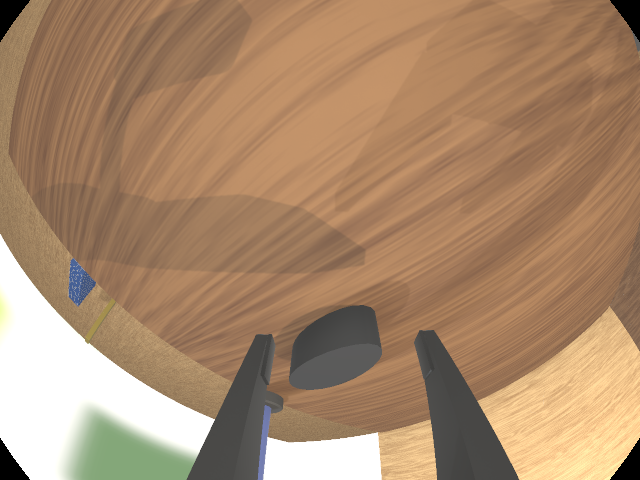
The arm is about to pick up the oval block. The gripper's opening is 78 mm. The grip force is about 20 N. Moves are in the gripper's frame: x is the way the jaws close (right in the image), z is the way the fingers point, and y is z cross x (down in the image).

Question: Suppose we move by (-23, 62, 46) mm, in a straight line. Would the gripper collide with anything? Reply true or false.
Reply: true

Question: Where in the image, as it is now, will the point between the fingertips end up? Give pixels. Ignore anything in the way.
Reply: (312, 335)

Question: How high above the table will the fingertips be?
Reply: 20 mm

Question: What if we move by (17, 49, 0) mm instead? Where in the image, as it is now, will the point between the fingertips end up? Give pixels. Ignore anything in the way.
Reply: (366, 376)

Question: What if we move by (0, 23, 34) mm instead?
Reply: (342, 318)
